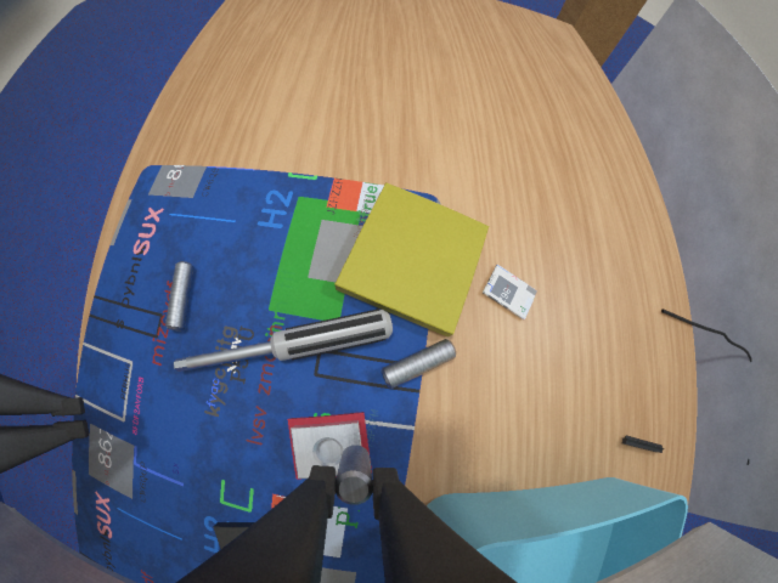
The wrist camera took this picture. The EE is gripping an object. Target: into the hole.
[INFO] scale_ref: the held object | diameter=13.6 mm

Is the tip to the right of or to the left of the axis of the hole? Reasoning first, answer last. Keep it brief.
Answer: Tip at [355, 457], hole at [328, 452]
Gap along the axis ≈ 22.4 mm
Pushed straight in, it lands at [355, 447]
Its miss has a component of 27.6 px to the right
Scale that way ≈ 1.82 px/mm
Offset = 27.6 / 1.82 = 15.2 mm
Answer: right
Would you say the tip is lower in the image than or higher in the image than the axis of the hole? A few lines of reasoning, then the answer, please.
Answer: Tip at [355, 457], hole at [328, 452]
Gap along the axis ≈ 22.4 mm
Pushed straight in, it lands at [355, 447]
Its miss has a component of 5.1 px toward the top of the picture
Scale that way ≈ 1.72 px/mm
Offset = 5.1 / 1.72 = 3.0 mm
Answer: higher
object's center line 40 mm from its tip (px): [353, 484]
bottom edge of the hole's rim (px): [328, 464]
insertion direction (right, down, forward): [-0.09, 0.25, 0.96]
